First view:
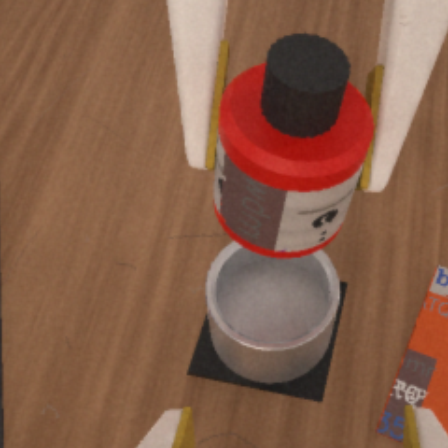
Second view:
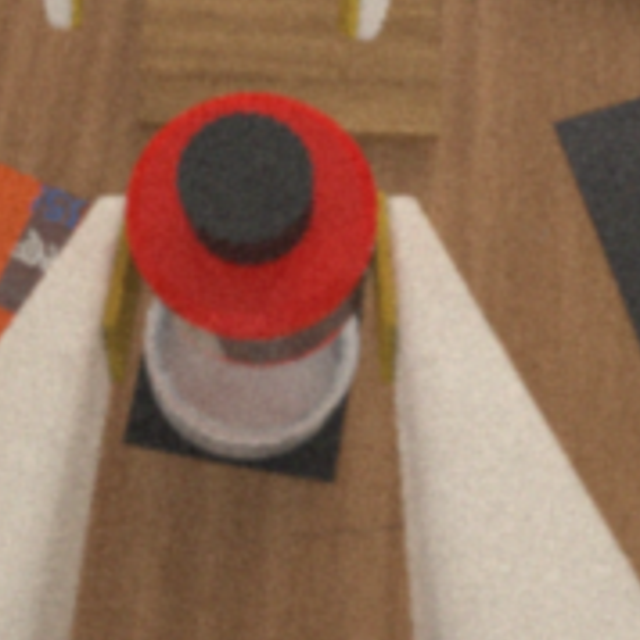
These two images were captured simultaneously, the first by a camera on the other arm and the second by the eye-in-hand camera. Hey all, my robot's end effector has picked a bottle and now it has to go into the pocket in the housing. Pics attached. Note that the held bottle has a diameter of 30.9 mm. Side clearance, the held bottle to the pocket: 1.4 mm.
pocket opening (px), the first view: [273, 286]
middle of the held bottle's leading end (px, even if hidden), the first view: [279, 206]
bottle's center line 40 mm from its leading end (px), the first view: [304, 82]
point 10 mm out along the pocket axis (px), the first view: [273, 270]
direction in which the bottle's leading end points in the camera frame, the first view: [-0.17, 0.54, 0.83]
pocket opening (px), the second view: [252, 339]
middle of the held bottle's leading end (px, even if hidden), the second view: [261, 266]
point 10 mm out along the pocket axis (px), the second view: [254, 328]
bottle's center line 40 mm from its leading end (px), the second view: [247, 189]
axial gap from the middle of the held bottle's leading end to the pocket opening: 45.0 mm
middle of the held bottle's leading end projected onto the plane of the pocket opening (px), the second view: [248, 328]
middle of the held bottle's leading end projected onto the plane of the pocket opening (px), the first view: [274, 293]
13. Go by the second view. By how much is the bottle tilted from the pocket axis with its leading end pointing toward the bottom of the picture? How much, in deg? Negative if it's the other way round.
-2
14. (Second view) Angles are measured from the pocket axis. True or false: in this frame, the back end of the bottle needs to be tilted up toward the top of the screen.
True
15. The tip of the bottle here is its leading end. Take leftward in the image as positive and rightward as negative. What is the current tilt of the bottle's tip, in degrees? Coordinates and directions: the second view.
-5°
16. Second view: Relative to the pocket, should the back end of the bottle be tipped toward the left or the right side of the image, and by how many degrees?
Toward the right side, 5 degrees
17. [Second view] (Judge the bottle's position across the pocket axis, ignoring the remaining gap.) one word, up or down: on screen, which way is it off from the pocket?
up
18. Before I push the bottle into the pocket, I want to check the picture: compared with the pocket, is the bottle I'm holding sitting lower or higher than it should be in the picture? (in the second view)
higher
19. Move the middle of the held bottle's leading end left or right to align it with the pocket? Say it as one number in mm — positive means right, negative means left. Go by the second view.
0.7
